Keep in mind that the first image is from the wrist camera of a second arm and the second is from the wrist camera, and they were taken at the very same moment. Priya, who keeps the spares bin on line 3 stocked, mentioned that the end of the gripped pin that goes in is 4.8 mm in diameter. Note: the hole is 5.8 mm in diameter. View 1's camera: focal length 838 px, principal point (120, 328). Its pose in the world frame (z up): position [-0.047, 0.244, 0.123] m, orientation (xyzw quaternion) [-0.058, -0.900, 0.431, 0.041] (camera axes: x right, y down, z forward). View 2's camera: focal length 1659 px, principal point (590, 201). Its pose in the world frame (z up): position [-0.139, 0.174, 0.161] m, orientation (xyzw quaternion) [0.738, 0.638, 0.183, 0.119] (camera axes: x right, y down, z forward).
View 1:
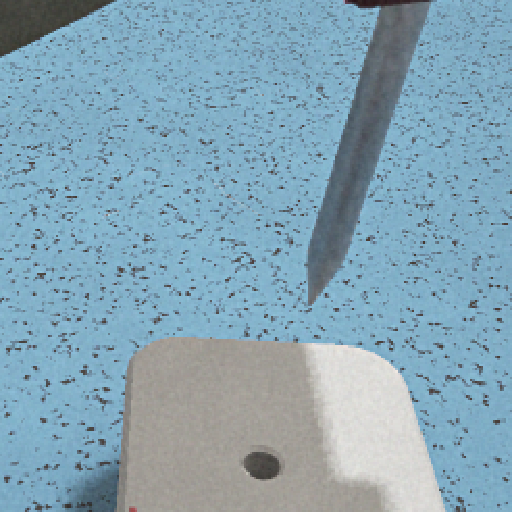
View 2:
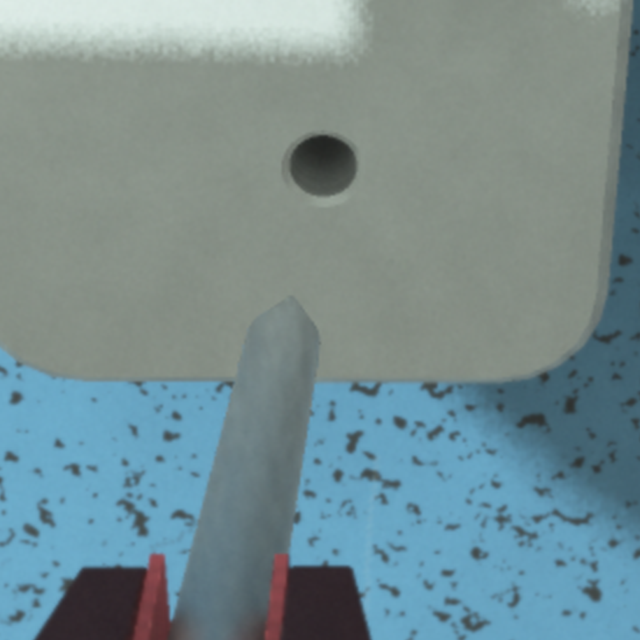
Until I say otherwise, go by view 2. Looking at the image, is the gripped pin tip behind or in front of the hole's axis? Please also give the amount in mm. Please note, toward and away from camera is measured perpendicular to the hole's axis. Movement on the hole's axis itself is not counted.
3 mm in front
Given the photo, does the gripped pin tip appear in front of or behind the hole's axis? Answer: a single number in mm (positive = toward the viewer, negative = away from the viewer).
3
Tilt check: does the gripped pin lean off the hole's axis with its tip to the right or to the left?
Right
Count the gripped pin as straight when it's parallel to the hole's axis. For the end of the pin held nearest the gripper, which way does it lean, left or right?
left
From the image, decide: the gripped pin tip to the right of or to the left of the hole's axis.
Left
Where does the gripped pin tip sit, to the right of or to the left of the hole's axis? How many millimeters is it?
2 mm left
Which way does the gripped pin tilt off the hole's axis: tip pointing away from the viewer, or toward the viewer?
Away
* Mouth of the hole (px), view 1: (262, 462)
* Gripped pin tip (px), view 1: (310, 302)
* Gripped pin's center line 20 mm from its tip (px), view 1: (354, 166)
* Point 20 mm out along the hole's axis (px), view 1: (280, 364)
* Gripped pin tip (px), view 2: (291, 300)
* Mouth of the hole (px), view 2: (323, 169)
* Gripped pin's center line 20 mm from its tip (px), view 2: (265, 429)
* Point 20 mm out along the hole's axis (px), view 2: (315, 272)
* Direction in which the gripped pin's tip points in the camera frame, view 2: [-0.09, -0.32, 0.94]
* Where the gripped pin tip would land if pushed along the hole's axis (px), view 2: (307, 139)
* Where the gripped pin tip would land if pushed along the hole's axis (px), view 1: (279, 456)
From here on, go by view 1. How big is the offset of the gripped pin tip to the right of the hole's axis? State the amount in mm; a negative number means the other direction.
2
